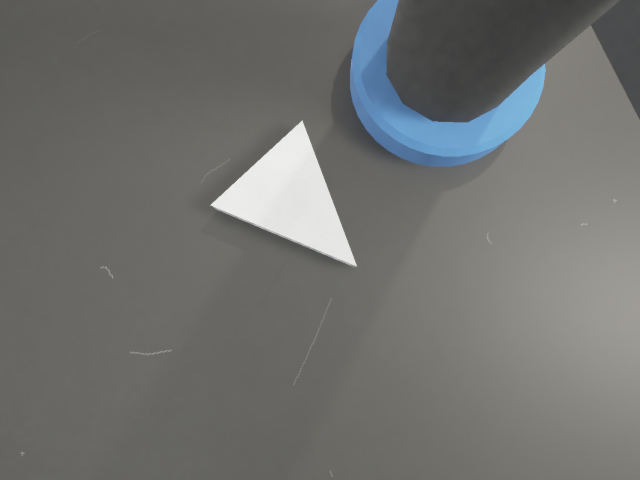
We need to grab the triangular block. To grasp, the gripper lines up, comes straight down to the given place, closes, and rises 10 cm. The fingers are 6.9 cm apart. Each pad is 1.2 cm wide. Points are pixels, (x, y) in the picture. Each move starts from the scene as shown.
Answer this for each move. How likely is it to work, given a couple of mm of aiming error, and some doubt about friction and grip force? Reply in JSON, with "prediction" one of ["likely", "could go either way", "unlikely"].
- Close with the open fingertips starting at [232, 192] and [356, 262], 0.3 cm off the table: {"prediction": "unlikely"}
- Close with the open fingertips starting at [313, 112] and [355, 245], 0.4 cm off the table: {"prediction": "unlikely"}
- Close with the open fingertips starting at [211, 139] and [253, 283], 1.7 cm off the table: {"prediction": "unlikely"}
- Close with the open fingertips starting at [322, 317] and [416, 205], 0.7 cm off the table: {"prediction": "could go either way"}
